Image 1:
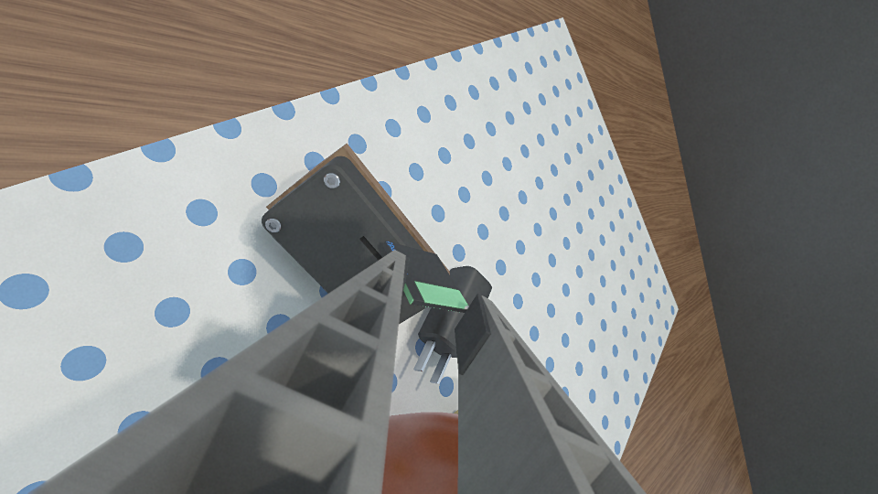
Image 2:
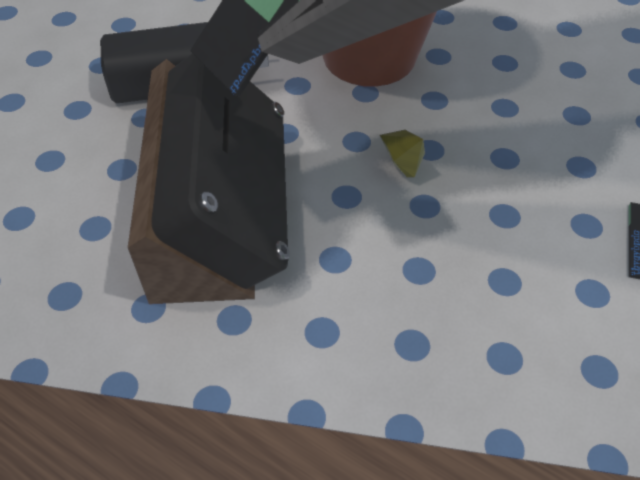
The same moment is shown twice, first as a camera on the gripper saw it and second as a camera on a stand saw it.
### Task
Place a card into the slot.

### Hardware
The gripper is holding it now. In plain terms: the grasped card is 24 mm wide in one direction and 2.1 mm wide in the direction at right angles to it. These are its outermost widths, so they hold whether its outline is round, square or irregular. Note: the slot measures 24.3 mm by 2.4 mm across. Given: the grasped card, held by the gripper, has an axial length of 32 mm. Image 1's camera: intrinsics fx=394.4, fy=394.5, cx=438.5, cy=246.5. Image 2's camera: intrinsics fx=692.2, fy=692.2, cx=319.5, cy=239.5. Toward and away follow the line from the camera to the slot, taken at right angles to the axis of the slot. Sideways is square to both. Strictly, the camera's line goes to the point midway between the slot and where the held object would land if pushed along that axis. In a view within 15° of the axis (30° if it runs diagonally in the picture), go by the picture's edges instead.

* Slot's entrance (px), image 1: (380, 258)
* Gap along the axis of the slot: 11.6 mm

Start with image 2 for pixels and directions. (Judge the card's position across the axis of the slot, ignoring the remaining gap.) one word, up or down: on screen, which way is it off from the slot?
up
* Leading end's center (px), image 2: (213, 73)

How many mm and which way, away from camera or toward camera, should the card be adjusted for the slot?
8.7 mm away from the camera.

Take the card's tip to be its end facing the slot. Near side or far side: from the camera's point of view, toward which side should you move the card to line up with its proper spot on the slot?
Far side

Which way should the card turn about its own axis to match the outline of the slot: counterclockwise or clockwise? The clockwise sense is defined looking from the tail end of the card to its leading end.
Clockwise

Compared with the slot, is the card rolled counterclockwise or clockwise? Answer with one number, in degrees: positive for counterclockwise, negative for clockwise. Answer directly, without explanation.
25
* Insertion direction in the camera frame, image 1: [-0.01, -0.42, 0.91]
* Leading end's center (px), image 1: (410, 249)
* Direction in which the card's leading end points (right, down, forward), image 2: [-0.59, 0.75, 0.30]

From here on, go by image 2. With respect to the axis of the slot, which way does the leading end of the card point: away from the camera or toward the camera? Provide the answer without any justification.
Toward

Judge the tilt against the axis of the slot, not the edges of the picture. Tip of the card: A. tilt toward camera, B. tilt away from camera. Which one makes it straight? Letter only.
B
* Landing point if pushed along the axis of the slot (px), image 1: (412, 237)
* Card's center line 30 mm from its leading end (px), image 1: (439, 302)
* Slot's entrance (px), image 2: (226, 124)
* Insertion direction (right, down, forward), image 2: [-0.78, 0.41, 0.47]
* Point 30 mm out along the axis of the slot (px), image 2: (298, 75)
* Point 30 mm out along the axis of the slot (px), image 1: (369, 296)
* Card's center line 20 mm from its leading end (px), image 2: (251, 16)
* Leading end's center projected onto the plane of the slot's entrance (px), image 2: (186, 93)

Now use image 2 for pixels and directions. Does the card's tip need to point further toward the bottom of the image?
No

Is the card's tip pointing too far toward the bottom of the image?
Yes

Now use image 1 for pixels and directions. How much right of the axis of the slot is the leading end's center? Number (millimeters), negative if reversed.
11.4

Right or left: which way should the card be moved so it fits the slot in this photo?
left
